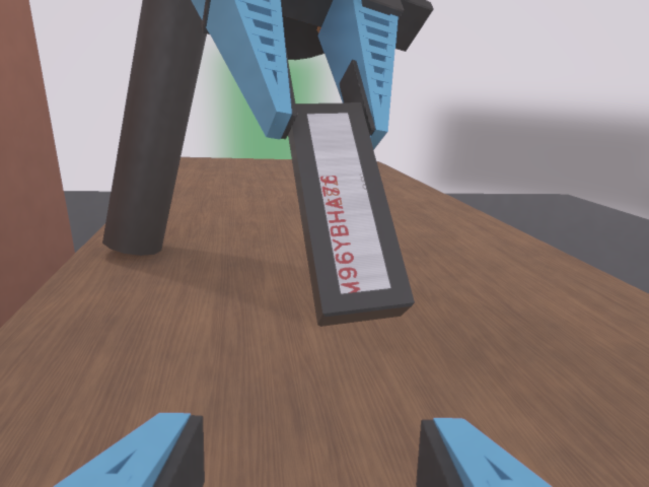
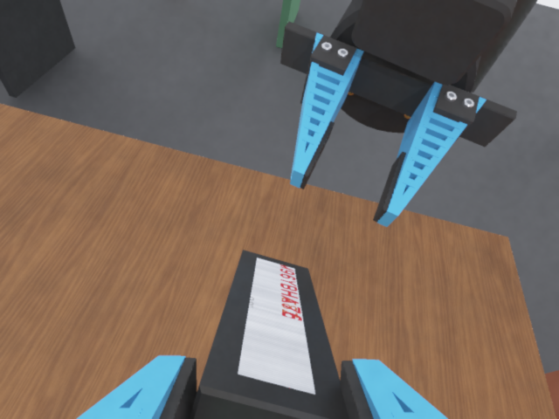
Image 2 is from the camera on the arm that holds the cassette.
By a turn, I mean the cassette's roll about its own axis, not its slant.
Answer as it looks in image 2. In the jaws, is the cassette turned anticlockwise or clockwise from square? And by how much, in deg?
clockwise, 15°
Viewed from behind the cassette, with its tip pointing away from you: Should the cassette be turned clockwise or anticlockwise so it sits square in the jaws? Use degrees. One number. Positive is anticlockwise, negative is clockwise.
15
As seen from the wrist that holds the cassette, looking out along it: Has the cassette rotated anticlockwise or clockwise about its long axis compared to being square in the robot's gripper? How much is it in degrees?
clockwise, 15°
